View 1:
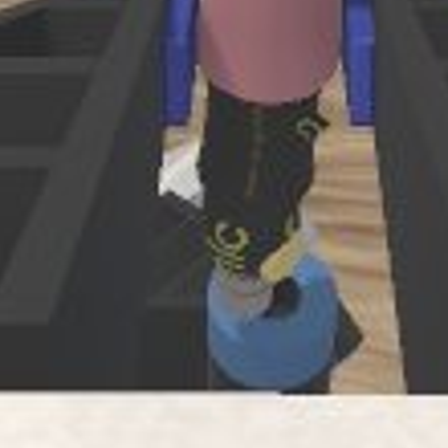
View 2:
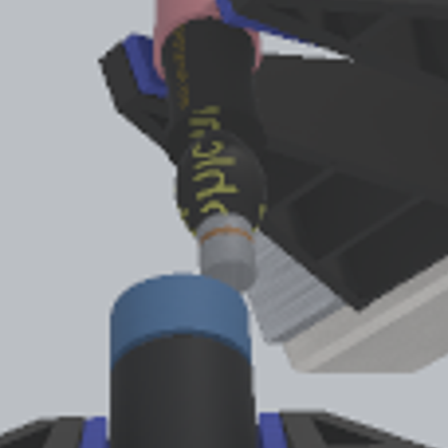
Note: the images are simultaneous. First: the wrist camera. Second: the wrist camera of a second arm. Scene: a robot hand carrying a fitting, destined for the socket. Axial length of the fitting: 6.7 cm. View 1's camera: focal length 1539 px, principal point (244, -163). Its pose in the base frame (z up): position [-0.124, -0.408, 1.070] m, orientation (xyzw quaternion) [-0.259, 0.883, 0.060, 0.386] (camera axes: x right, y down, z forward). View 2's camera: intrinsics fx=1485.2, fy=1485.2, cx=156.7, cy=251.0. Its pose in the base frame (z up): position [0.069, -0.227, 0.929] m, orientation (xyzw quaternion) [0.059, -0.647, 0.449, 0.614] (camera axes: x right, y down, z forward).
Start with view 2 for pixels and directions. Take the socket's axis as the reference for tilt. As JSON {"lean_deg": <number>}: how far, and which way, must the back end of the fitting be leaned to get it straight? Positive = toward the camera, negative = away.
{"lean_deg": 2}

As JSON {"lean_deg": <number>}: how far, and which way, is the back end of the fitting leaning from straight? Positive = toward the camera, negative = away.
{"lean_deg": -2}

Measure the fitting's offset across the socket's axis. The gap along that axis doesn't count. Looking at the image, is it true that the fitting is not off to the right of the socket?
No
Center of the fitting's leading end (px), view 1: (242, 296)
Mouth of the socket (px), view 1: (272, 295)
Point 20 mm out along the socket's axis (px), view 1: (279, 168)
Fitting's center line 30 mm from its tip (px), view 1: (263, 89)
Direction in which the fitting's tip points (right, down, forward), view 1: [-0.06, 0.80, 0.60]
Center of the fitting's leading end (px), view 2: (228, 278)
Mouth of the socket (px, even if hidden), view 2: (179, 317)
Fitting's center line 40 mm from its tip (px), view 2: (205, 27)
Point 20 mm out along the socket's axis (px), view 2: (175, 171)
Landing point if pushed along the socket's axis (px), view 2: (231, 318)
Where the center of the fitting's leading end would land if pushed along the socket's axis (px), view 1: (242, 326)

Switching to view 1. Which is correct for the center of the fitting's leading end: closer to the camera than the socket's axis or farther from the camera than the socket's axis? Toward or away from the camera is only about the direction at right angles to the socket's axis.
Closer

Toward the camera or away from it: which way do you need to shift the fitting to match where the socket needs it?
Away
